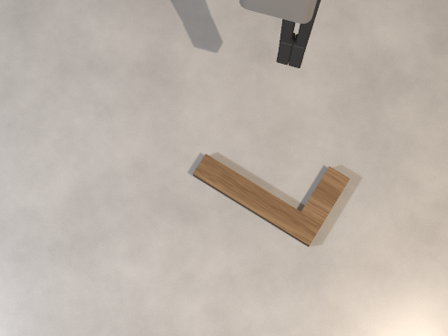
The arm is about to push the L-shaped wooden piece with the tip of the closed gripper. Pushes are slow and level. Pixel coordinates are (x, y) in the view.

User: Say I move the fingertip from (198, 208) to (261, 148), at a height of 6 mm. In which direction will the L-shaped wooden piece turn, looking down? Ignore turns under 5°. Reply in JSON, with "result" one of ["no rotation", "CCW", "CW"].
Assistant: {"result": "CW"}
